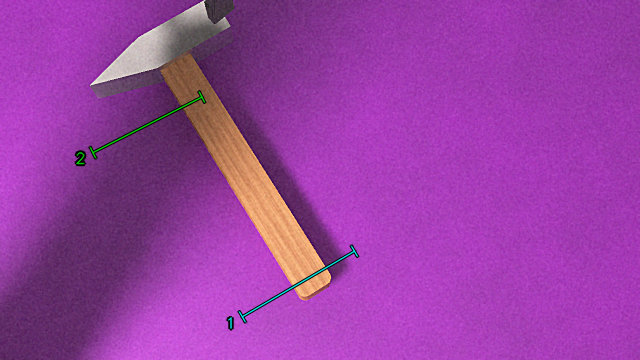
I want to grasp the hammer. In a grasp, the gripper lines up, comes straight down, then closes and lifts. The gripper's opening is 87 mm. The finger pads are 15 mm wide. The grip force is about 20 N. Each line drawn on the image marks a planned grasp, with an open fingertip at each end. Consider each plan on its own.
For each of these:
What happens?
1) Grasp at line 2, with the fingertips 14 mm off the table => A finger hits the hammer on the way in.
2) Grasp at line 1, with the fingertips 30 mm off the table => The fingers miss it, and close on air.
